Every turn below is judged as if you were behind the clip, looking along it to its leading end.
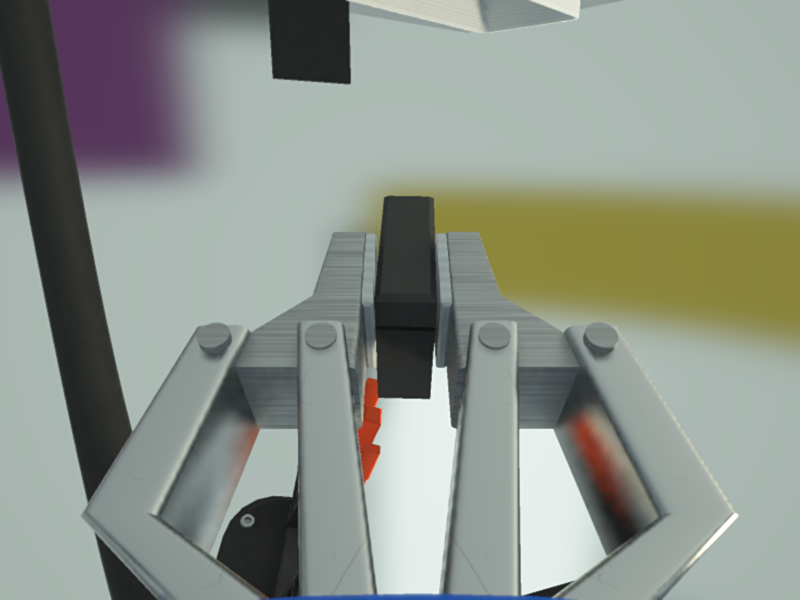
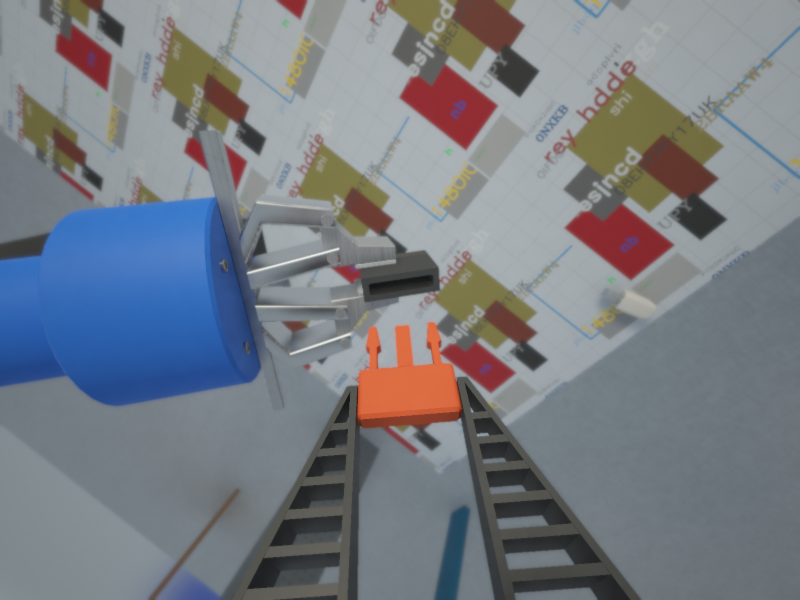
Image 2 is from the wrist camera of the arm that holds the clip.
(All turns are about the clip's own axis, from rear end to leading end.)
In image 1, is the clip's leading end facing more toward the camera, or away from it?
toward
